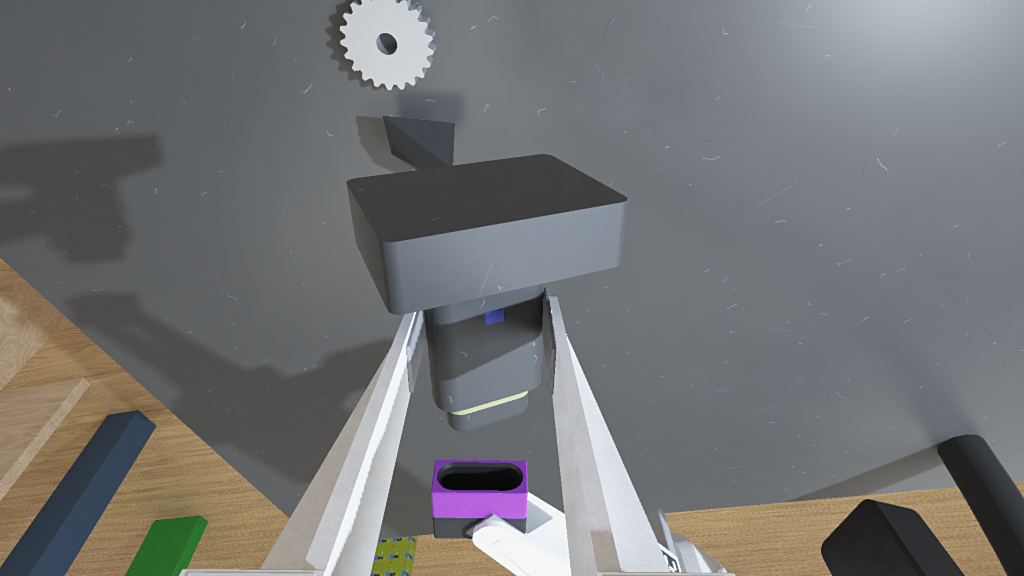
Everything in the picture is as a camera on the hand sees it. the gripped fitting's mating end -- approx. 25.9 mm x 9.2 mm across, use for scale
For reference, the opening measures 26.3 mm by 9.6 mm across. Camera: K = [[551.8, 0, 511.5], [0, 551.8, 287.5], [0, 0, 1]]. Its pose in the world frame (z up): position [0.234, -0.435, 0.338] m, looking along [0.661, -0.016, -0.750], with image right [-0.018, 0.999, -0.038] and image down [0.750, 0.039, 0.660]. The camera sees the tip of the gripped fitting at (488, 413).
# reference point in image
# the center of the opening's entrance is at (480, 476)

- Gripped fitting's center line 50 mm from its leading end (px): (483, 268)

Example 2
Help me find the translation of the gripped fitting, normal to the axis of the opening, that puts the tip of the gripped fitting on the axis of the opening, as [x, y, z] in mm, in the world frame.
[-0.2, -2.5, 1.2]

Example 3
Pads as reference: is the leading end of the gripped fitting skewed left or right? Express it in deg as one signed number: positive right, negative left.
2

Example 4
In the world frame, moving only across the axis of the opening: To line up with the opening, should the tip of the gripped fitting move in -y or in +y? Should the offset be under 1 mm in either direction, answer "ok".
-y

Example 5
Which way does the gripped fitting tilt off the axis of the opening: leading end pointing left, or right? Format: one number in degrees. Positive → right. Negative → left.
2

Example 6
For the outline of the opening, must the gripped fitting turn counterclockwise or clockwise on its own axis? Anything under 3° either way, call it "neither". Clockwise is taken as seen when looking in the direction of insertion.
Clockwise

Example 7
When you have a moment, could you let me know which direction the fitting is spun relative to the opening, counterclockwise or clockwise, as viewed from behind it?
Counterclockwise

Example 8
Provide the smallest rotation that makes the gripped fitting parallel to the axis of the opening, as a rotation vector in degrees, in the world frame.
[0, 1, -2]

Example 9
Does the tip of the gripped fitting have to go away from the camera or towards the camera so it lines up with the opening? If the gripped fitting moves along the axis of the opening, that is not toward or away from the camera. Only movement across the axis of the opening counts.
Towards

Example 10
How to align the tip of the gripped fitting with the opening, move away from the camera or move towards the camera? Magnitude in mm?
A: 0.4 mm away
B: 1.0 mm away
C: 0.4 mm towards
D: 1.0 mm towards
D
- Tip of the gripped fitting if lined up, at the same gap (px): (479, 416)

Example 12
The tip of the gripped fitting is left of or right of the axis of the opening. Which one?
Right

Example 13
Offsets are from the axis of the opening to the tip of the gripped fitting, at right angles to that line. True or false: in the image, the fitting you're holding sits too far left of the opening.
False
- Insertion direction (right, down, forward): [-0.03, 0.86, 0.50]

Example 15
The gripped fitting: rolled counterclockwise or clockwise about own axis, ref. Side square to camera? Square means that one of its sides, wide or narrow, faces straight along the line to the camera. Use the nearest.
Counterclockwise

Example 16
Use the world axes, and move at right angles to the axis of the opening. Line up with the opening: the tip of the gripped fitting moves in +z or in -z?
+z
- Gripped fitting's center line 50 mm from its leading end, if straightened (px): (489, 269)

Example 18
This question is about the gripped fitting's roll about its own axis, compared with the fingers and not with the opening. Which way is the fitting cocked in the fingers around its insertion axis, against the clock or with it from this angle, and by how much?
Against the clock, 24°
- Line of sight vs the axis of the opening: 41°
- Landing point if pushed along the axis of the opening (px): (488, 473)
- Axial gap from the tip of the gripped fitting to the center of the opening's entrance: 26.3 mm
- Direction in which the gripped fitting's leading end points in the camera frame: [0.00, 0.87, 0.49]
